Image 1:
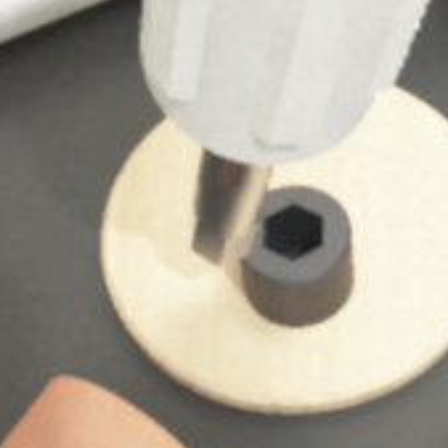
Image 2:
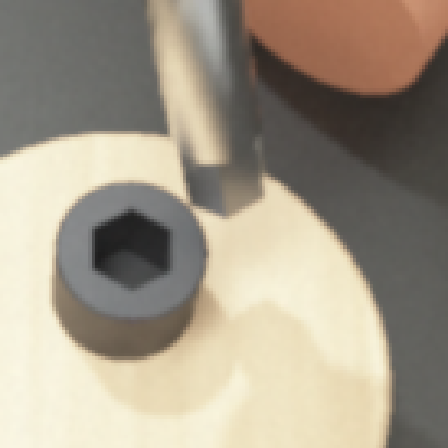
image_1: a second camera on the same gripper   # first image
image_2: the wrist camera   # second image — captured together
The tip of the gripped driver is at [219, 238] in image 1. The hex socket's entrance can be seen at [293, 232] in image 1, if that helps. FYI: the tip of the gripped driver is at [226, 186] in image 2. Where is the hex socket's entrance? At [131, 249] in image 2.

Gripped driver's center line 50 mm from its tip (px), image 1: [267, 31]
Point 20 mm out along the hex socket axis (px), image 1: [281, 138]
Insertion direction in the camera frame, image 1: [0.05, 0.35, 0.93]
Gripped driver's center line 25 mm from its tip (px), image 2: [198, 26]
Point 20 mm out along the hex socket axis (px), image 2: [147, 162]
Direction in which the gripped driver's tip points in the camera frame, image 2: [0.16, 0.49, 0.86]
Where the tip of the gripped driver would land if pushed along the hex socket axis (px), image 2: [219, 210]
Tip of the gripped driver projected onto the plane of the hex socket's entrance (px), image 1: [224, 263]

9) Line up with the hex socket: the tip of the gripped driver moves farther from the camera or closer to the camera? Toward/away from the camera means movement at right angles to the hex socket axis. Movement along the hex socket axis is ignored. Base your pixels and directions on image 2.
Closer

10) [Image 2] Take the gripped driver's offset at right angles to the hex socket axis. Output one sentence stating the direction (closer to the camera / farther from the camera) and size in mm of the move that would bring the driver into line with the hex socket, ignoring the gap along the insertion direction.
Move it 7 mm closer to the camera.

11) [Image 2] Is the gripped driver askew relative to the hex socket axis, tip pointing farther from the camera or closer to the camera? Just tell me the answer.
Closer

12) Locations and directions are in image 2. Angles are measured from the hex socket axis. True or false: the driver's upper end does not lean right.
true

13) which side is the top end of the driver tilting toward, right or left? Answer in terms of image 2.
left

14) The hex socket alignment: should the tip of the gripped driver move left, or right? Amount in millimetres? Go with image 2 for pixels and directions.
Left, 8 mm

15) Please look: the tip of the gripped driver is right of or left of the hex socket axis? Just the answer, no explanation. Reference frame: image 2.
Right

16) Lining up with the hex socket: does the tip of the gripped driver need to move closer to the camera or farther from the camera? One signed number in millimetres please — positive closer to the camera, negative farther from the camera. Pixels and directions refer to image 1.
-3
